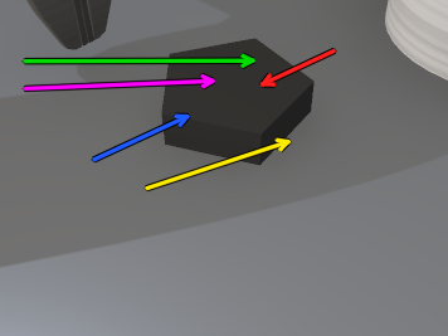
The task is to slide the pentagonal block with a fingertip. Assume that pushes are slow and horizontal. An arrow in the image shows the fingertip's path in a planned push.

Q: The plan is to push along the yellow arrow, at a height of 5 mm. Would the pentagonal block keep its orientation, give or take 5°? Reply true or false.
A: false
